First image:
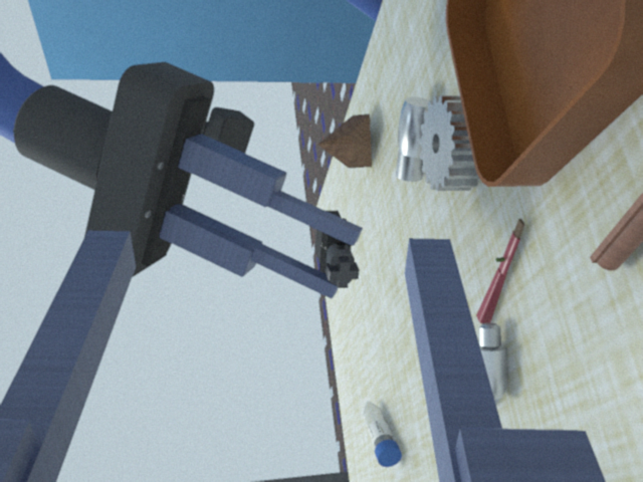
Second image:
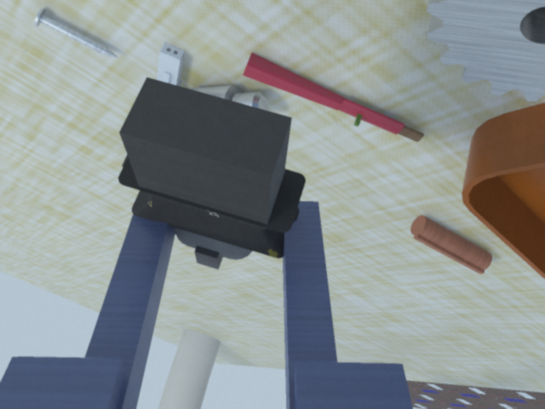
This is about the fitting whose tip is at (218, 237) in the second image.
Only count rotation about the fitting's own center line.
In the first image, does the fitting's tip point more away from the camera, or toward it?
toward
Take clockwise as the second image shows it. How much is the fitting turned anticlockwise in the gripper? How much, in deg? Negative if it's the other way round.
-16
